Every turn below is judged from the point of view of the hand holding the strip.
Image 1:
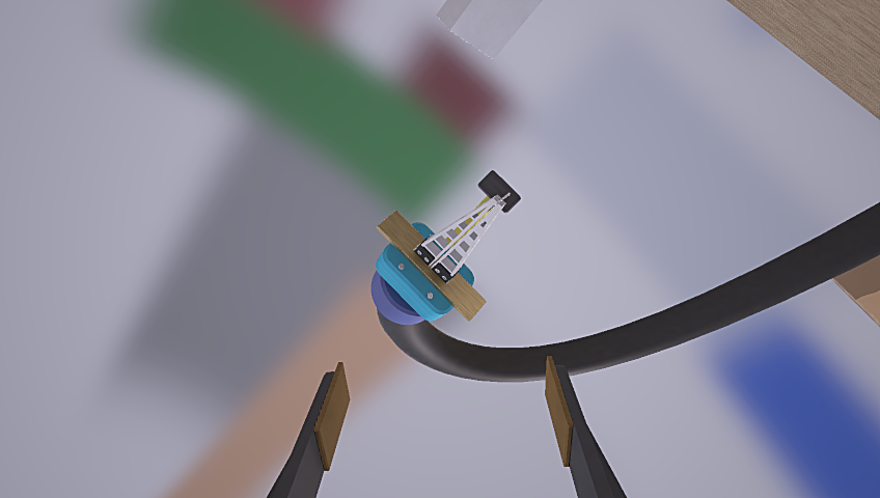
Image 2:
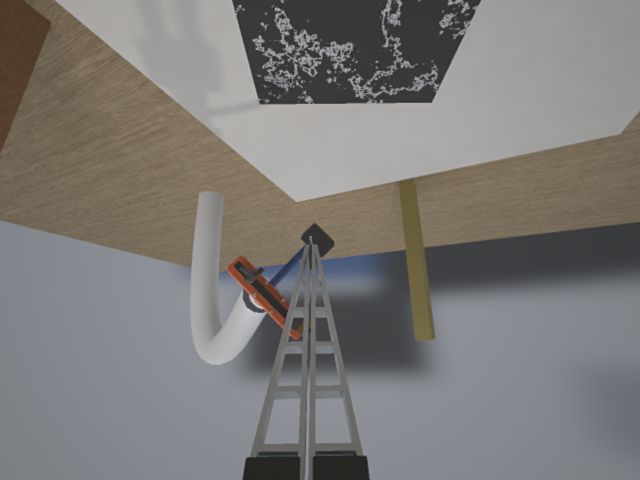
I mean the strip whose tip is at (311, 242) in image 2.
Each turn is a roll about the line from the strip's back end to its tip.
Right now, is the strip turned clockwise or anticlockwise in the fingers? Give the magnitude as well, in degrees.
anticlockwise, 7 degrees
